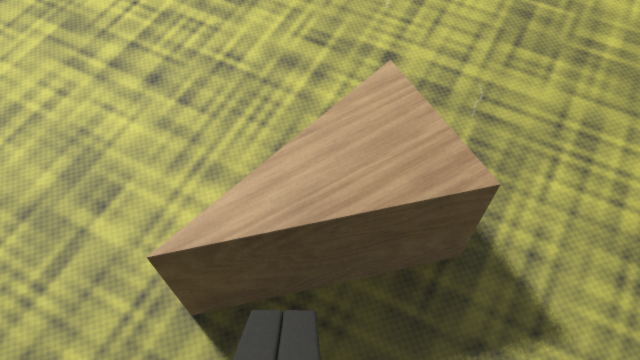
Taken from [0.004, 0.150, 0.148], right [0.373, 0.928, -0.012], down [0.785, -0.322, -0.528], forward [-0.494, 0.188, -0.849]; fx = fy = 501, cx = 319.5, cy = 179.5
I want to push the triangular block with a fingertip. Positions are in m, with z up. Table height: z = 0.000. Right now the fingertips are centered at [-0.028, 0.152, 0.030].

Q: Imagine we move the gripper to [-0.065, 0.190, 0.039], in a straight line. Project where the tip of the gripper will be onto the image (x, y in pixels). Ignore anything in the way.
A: [367, 144]

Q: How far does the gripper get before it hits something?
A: About 0.019 m

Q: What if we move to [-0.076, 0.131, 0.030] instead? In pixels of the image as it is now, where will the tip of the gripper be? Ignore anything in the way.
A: [152, 201]
